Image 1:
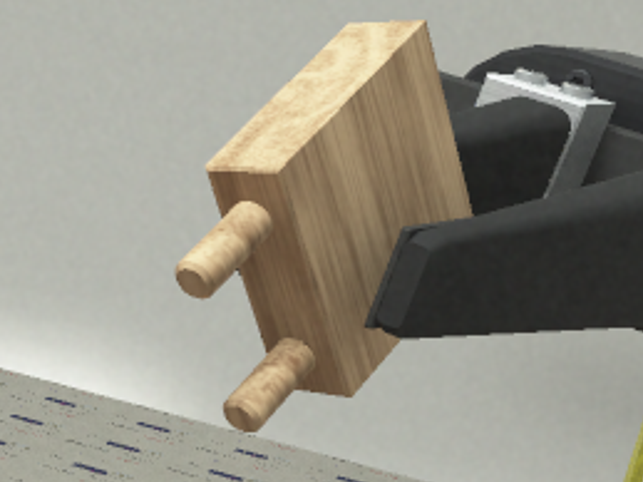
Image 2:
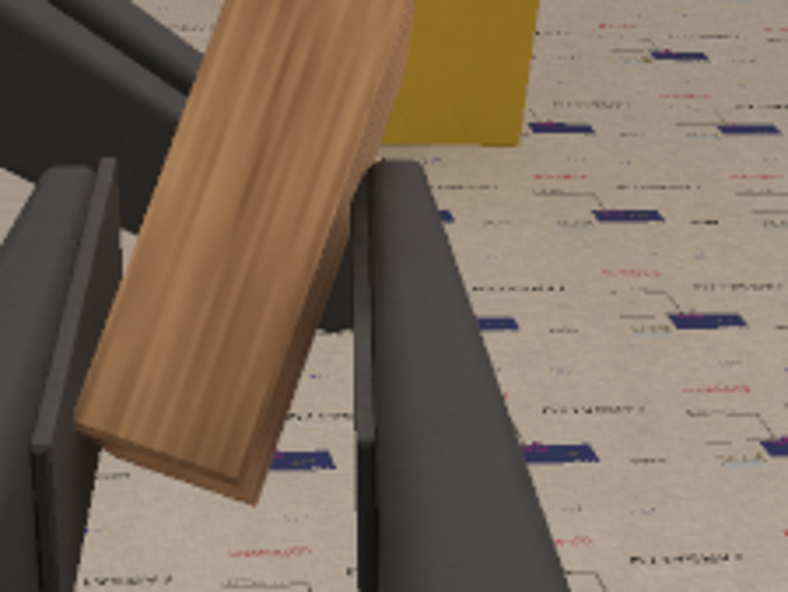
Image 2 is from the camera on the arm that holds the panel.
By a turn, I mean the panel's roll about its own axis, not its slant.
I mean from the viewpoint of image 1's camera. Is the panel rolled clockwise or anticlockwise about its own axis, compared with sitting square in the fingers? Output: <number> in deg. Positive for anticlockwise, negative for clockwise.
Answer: +20
